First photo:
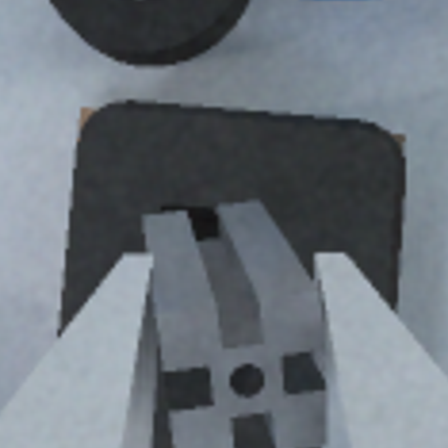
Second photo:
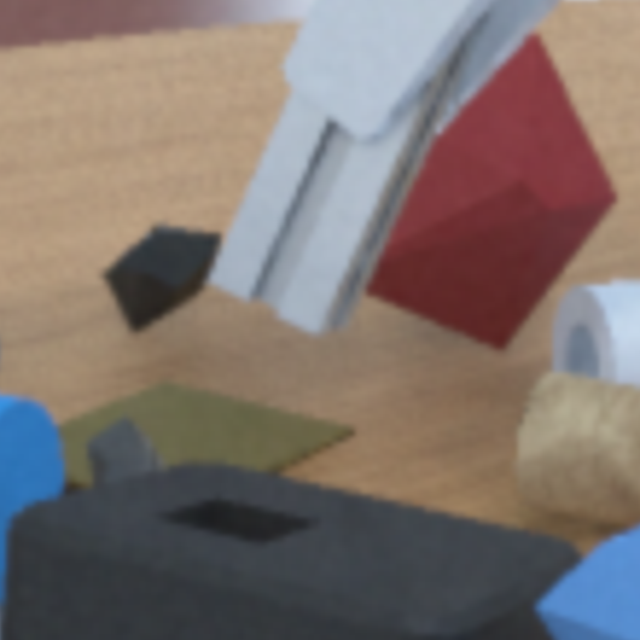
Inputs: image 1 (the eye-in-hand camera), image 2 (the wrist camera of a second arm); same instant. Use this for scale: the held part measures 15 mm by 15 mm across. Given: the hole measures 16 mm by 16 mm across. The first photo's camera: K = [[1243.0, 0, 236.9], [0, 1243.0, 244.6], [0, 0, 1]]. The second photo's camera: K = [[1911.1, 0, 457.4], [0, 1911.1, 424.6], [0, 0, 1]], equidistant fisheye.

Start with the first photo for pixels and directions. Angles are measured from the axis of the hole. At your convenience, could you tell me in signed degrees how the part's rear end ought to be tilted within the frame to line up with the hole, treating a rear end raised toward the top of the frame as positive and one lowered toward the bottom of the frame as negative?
+17°
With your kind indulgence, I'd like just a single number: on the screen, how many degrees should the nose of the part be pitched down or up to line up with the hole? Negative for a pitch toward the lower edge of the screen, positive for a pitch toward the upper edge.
-17°
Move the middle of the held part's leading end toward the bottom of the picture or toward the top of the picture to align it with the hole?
Up
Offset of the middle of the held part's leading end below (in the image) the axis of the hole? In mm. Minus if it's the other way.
2.6
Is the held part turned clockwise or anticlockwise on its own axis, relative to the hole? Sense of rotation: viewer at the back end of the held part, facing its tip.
Anticlockwise
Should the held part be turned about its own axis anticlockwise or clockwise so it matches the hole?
Clockwise
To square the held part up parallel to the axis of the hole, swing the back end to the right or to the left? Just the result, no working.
Left
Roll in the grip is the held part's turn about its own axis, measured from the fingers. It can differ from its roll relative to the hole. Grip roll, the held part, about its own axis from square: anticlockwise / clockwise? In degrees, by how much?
6° anticlockwise
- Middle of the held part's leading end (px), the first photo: [208, 265]
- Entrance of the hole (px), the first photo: [210, 260]
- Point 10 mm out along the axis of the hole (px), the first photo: [210, 255]
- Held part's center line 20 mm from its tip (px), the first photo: [221, 305]
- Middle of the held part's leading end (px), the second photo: [279, 304]
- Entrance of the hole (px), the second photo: [238, 520]
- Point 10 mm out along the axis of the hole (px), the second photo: [246, 443]
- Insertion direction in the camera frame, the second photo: [-0.12, 0.98, 0.18]
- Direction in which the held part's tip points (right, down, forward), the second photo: [-0.42, 0.89, 0.19]
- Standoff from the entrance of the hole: 28.0 mm
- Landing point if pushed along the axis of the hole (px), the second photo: [256, 524]
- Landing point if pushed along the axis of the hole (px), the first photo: [208, 278]
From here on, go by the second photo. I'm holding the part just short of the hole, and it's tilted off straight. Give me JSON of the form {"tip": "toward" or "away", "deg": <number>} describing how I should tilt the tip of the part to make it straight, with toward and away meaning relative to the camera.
{"tip": "toward", "deg": 3}
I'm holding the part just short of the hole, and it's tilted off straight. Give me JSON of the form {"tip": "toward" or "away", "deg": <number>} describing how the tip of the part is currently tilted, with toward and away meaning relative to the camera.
{"tip": "away", "deg": 3}
